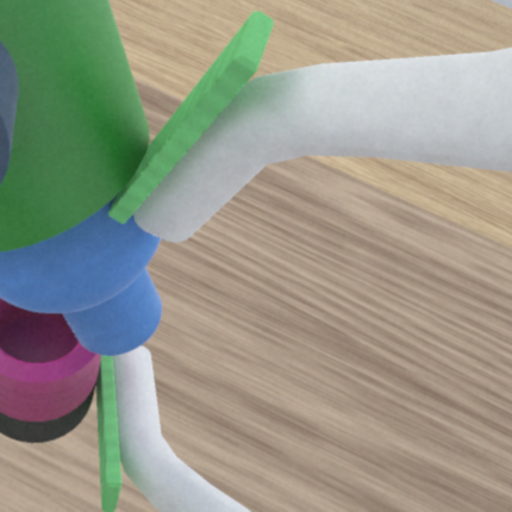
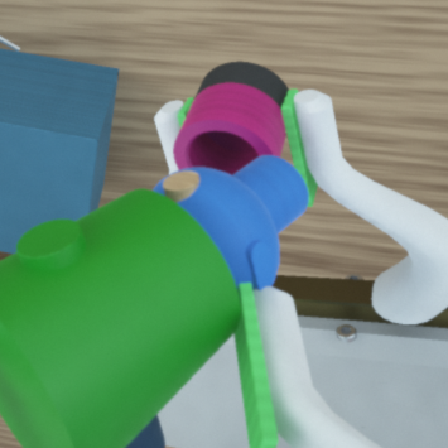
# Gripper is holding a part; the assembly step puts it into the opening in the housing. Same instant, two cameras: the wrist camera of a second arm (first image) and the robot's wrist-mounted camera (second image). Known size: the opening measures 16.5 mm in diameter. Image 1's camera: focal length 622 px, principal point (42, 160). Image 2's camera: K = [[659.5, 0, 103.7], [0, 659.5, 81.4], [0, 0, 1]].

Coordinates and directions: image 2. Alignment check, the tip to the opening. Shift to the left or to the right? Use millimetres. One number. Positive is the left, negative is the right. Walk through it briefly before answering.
Tip at (280, 184), opening at (223, 161)
Gap along the axis ≈ 4.8 mm
Pushed straight in, it lands at (284, 169)
Its miss has a component of 60.8 px to the right
Scale that way ≈ 4.65 px/mm
Offset = 60.8 / 4.65 = 13.1 mm
So: 13.1

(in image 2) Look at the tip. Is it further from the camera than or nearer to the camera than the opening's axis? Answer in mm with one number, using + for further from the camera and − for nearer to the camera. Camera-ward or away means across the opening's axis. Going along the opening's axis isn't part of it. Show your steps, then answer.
Image 2: tip at (280, 184), opening at (223, 161)
Image 1: tip at (119, 318), opening at (37, 315)
Let g be the gap along the axis, d the offset away from image 2's camera, and s the offset to the right in image 2
s ≈ 13.1 mm
In image 2 it looks 0.4 mm out along the axis: 0.68 g + 0.73 d - 0.05 s = 0.4
In image 1 it looks 0.1 mm out along the axis: 0.52 g - 0.77 d - 0.37 s = 0.1
Solving: g = 4.9 mm, d = -3.1 mm
So: -3.1

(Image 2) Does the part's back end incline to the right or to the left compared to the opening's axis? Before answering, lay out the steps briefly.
Tip at (280, 184)
50 mm back along its center line: (100, 319)
If it were straight, that would be at (227, 400)
The difference has a component of 146.2 px to the left
At about 6.23 px/mm, that's 146.2 / 6.23 = 23.5 mm
Its back end leans asin(23.5 / 50) = 28° that way, so its tip points to the right
So: left
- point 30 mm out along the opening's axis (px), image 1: (42, 196)
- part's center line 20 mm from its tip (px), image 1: (71, 229)
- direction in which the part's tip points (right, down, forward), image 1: [0.41, 0.77, 0.49]
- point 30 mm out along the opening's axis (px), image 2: (187, 262)
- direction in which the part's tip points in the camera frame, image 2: [0.76, -0.39, 0.52]
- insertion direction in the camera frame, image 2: [0.37, -0.55, 0.75]
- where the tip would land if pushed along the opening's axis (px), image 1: (115, 334)

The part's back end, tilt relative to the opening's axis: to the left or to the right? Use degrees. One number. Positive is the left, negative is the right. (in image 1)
27

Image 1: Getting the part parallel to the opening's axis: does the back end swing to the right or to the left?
right
